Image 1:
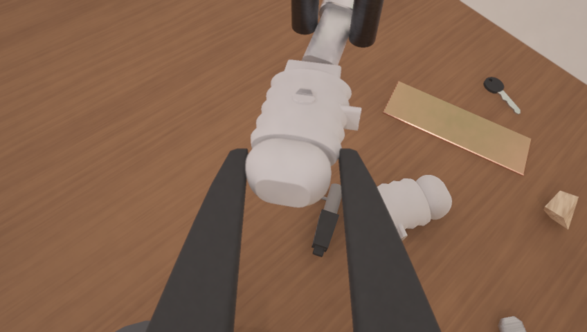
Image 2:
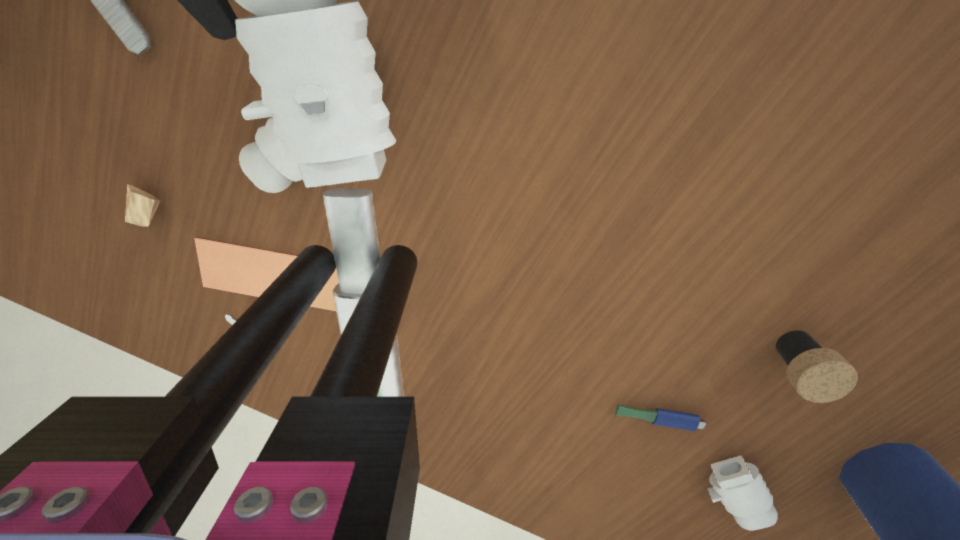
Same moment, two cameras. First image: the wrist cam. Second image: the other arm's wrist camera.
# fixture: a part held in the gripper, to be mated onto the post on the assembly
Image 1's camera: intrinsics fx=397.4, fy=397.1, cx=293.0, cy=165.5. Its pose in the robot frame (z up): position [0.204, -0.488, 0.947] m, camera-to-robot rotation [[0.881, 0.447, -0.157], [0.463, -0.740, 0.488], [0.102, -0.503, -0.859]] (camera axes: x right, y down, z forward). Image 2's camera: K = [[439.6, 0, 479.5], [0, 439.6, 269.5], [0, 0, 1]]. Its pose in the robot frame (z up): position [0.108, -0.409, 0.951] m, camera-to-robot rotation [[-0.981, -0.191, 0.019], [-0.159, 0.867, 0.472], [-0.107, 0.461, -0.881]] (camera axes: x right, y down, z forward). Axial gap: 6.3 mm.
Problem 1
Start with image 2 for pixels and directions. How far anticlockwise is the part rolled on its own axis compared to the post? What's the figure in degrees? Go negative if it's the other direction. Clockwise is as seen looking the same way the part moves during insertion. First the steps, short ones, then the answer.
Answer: Across its leading end, its midline runs from [312, 178] to [383, 168]
Matched to the post, that would run from [314, 175] to [382, 171]
So it's rolled about 10° anticlockwise
Answer: 10
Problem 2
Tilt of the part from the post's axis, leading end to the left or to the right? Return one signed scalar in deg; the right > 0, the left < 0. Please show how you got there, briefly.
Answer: Leading end at [347, 173]
30 mm back along its center line: [319, 82]
If it were straight, that would be at [333, 80]
The difference has a component of 14.3 px to the left
At about 3.34 px/mm, that's 14.3 / 3.34 = 4.3 mm
Its back end leans asin(4.3 / 30) = 8° that way, so its leading end points to the right
Answer: 8
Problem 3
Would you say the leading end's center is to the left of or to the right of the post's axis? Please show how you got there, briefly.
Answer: Leading end at [347, 173], post at [347, 192]
Gap along the axis ≈ 6.3 mm
Pushed straight on, it lands at [350, 190]
Its miss has a component of 3.3 px to the right
Scale that way ≈ 2.94 px/mm
Offset = 3.3 / 2.94 = 1.1 mm
Answer: Right
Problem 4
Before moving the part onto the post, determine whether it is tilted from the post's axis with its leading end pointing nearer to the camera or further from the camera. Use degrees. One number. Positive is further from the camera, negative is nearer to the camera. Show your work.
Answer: If it were straight, the part would be seen about 75° from end-on
It's seen about 71° from end-on
Its back end leans 75 - 71 = 4° nearer to the camera, so its leading end points further from the camera
Answer: 4
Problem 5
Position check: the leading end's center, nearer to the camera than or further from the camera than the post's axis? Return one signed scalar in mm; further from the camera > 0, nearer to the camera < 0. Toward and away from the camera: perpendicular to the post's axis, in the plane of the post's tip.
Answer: 1.9
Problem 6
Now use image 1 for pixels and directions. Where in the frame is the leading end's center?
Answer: [313, 77]
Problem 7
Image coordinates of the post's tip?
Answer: [318, 65]
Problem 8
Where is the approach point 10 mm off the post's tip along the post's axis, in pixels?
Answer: [312, 79]
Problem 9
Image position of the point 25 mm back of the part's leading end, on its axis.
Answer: [304, 112]
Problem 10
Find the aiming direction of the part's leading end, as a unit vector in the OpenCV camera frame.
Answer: [0.20, -0.75, 0.63]
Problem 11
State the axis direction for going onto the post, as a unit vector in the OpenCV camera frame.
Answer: [0.31, -0.80, 0.52]
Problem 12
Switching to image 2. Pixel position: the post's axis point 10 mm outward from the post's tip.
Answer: [342, 164]
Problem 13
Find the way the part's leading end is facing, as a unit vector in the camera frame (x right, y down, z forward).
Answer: [0.12, 0.81, 0.57]
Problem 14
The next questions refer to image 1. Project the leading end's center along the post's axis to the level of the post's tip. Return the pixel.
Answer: [317, 68]
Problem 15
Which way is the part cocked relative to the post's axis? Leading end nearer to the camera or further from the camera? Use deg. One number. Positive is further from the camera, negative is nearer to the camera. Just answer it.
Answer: 8
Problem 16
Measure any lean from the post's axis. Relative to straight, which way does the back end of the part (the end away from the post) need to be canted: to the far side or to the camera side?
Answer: Far side
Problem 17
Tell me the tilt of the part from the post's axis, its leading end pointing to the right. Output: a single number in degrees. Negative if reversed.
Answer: -5
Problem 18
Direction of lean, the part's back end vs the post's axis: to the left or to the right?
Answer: Right
